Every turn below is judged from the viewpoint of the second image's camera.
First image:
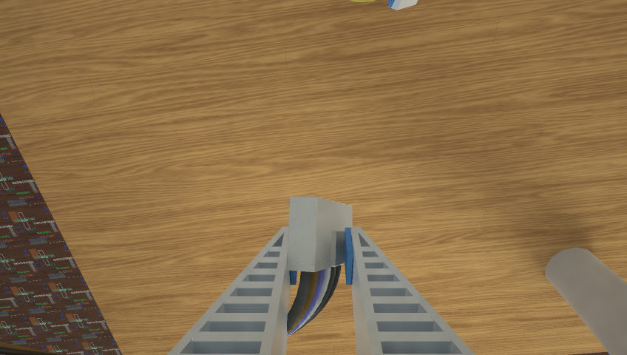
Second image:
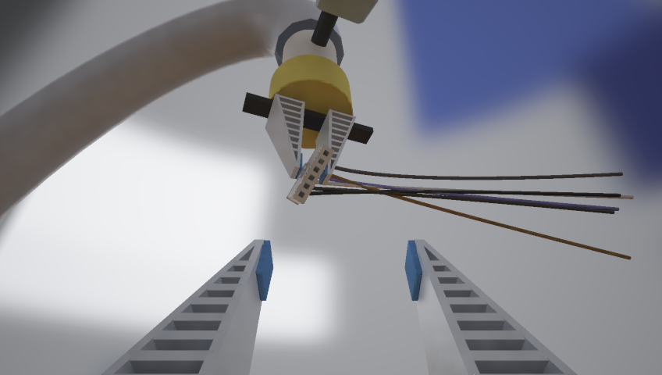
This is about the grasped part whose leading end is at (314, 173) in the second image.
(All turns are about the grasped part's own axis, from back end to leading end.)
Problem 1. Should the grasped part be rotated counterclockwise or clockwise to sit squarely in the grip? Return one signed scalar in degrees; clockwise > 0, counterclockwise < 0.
-20
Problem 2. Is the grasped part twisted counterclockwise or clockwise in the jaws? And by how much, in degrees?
20° clockwise
